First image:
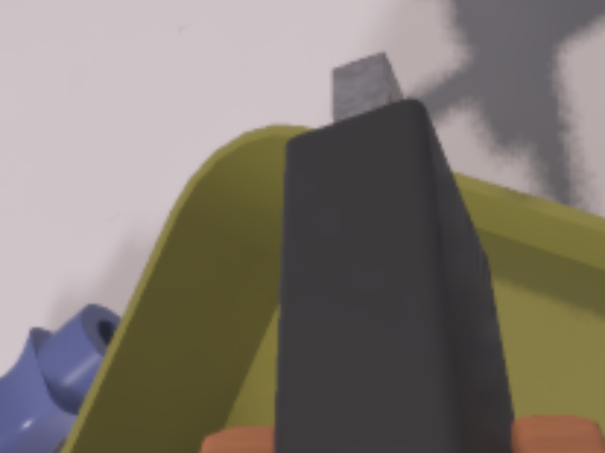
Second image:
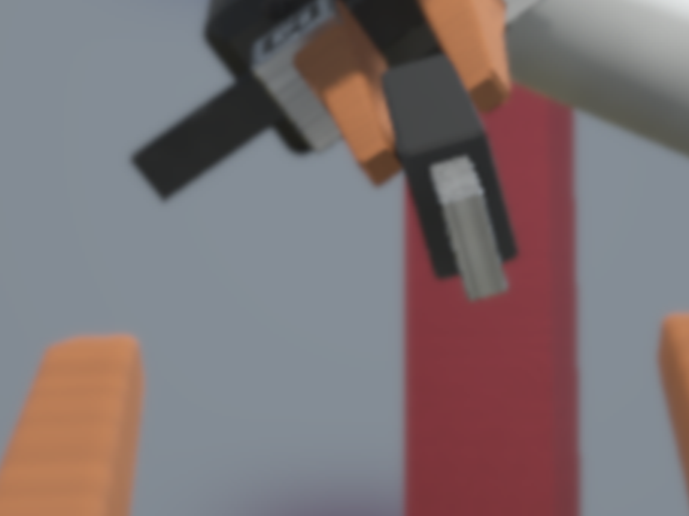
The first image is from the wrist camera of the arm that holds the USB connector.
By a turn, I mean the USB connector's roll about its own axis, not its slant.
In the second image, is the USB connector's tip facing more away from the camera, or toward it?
toward

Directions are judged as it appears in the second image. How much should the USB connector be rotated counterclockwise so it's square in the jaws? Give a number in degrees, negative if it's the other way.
19
